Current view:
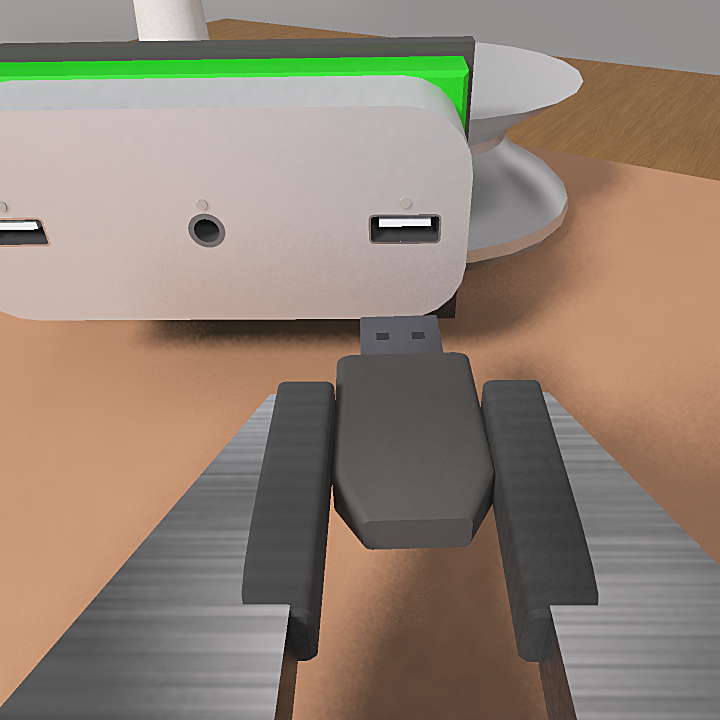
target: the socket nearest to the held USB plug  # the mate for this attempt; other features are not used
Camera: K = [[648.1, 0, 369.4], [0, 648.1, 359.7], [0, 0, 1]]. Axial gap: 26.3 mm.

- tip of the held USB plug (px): x=398, y=327
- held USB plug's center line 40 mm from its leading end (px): x=417, y=531
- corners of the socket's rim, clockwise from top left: x=370, y=216, x=439, y=216, x=438, y=241, x=371, y=241
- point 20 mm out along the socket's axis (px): x=408, y=283
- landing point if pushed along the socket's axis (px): x=396, y=249
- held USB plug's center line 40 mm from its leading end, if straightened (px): x=405, y=534
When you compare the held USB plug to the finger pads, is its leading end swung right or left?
left
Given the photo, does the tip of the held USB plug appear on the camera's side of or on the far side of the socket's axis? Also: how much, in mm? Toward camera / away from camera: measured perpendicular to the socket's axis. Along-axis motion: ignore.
far side, 4.1 mm
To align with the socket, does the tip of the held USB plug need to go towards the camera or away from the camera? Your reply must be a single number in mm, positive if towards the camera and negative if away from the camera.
4.1
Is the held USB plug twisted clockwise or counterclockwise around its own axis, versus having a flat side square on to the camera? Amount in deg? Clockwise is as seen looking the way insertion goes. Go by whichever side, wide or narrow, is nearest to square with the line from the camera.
clockwise, 5°
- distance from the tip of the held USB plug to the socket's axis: 4.5 mm
